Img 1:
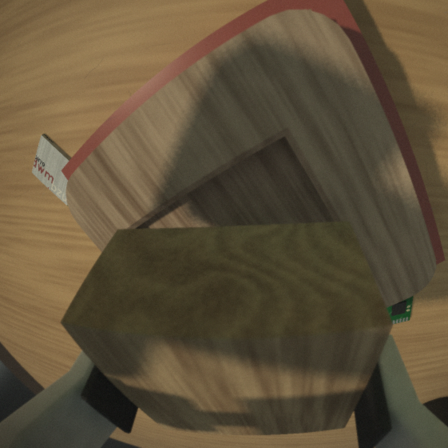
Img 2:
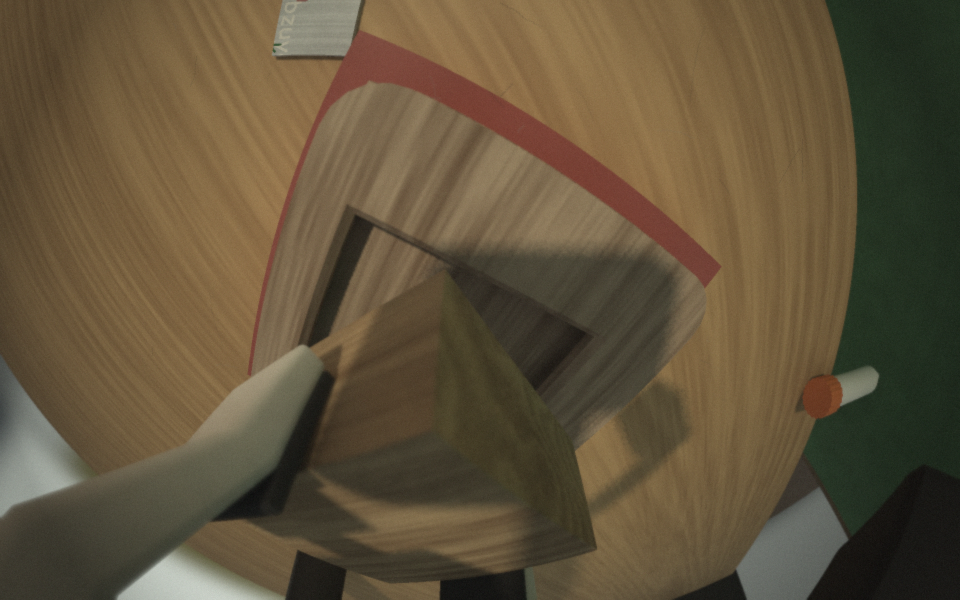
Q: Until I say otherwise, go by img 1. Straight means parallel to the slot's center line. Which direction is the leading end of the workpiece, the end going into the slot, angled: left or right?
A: left
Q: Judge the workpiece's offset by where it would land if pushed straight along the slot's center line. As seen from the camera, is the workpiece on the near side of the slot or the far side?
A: far
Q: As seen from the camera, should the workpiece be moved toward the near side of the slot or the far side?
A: near
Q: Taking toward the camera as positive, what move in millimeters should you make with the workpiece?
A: 1.0 mm
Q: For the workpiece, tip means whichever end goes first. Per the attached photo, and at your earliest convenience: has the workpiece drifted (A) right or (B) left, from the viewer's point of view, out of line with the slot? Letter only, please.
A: B
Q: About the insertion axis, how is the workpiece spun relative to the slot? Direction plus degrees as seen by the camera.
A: CW 29°
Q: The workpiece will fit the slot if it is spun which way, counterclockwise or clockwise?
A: counterclockwise
